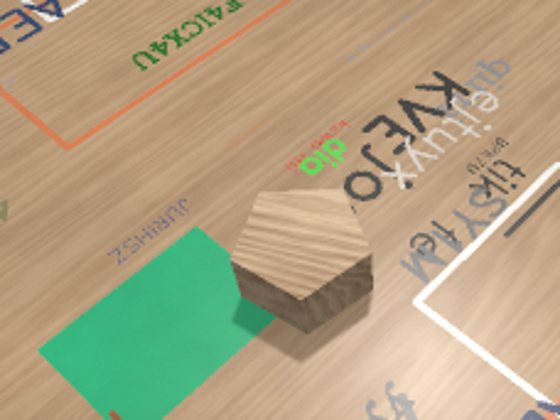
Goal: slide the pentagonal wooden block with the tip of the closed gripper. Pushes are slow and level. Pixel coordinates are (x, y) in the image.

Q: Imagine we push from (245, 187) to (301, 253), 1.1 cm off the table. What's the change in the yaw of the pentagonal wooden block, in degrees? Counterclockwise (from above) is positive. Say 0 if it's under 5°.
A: 0
